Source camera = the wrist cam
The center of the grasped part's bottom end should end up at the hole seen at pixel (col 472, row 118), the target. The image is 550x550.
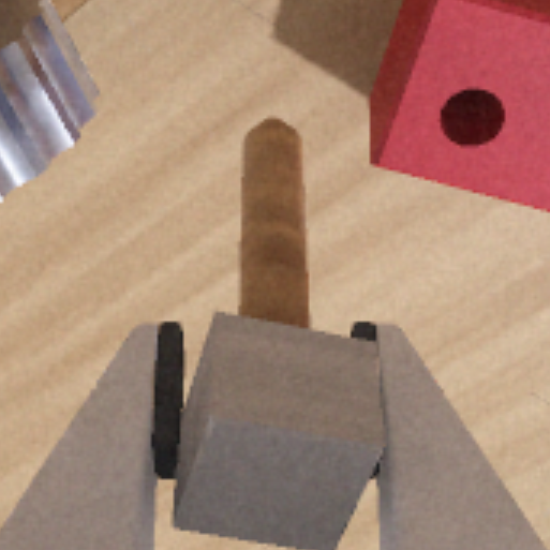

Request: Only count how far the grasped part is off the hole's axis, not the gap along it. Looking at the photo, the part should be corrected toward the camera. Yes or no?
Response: No

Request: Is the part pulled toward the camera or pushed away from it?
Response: pulled

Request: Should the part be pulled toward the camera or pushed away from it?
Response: pushed

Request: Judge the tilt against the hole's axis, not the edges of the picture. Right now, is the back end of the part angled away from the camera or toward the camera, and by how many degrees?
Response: Away from the camera, 6.8 degrees

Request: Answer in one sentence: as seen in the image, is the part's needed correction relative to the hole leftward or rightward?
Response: Its needed correction is rightward.

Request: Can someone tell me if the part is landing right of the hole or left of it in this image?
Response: It's landing left of it.

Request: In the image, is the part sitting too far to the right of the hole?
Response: No

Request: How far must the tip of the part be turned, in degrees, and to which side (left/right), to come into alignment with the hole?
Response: 2.5 degrees, right
